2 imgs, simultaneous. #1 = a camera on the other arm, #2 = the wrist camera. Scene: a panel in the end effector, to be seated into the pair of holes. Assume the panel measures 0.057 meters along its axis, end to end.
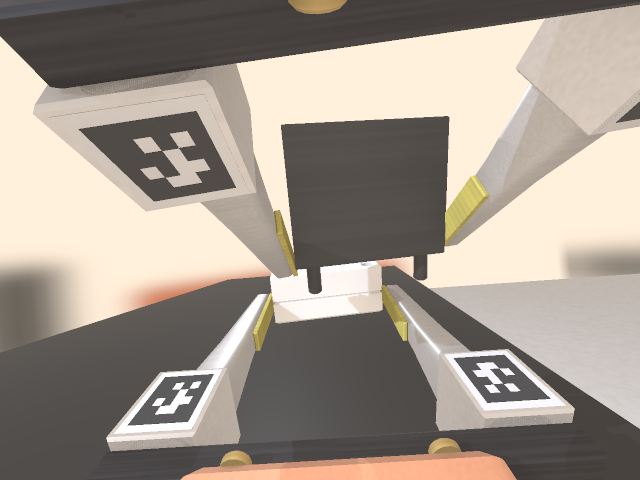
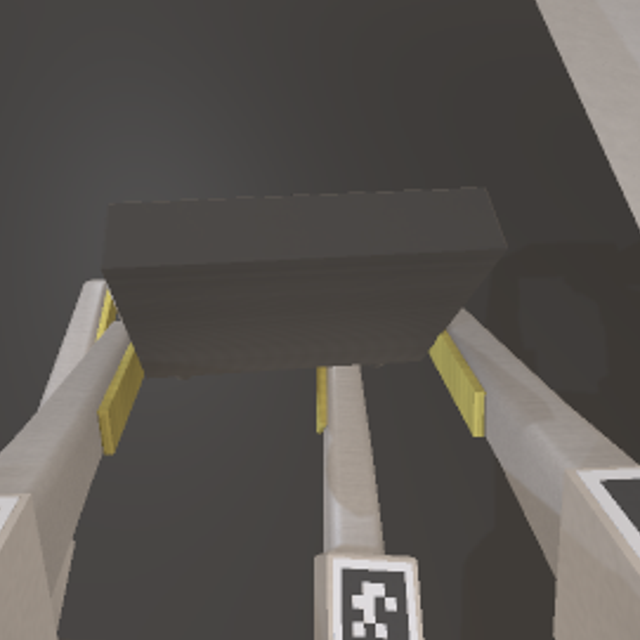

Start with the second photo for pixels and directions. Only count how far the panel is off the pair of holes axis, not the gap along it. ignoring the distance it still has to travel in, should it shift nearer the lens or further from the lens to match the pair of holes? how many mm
further from the lens, 24.3 mm
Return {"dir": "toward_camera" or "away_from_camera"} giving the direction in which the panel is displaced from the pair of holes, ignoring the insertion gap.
{"dir": "toward_camera"}
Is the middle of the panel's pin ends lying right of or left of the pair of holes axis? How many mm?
Right, 15.3 mm
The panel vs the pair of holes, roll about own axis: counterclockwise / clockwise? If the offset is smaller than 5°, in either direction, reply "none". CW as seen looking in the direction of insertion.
none
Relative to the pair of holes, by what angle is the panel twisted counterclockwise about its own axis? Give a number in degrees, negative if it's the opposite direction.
2
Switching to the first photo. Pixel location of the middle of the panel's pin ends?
[369, 285]
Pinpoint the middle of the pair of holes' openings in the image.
[325, 268]
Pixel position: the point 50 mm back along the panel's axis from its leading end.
[364, 147]
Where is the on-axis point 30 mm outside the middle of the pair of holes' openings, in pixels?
[320, 205]
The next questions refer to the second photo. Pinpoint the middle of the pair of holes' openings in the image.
[216, 262]
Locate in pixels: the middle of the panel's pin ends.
[280, 363]
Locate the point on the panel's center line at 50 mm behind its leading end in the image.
[300, 250]
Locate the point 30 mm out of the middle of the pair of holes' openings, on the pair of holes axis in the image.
[211, 191]
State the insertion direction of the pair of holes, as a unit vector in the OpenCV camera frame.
[-0.03, 0.58, 0.81]
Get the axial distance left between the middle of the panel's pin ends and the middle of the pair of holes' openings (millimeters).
0.1 mm
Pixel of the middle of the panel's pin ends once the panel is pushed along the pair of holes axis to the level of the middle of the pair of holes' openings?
[280, 363]
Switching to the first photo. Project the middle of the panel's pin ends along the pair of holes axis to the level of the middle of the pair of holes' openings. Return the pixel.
[369, 285]
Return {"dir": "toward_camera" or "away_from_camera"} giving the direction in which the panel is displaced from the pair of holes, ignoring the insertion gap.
{"dir": "toward_camera"}
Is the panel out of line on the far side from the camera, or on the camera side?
On the camera side, 22.3 mm.
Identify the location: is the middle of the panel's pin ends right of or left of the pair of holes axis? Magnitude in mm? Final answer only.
Right, 18.1 mm
